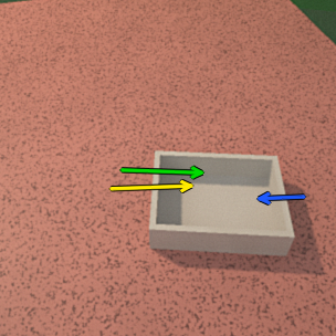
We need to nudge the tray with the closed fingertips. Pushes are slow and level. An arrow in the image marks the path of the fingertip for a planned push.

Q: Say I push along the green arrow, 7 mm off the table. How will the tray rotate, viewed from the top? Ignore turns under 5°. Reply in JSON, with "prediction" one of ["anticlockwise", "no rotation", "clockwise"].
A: {"prediction": "clockwise"}
